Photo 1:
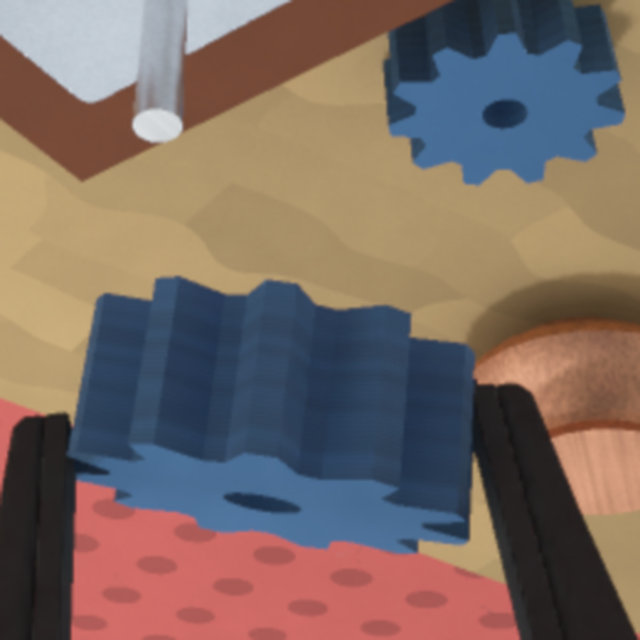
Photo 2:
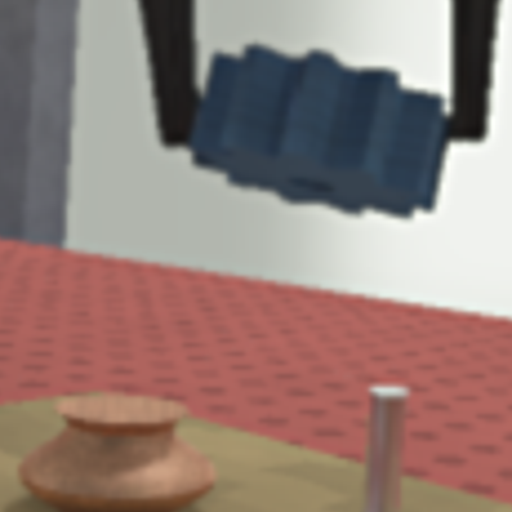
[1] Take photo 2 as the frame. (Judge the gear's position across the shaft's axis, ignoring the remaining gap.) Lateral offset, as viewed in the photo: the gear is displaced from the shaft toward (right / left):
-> Left
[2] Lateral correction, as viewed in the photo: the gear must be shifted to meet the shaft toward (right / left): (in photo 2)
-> Right
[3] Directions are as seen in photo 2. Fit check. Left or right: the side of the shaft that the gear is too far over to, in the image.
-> Left
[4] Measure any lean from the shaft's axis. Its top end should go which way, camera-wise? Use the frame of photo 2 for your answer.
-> Toward the camera.
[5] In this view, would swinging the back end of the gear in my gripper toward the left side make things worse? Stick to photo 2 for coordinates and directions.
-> No
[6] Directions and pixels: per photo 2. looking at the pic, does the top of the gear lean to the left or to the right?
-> right
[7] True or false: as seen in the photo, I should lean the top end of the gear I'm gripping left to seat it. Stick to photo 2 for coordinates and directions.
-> True
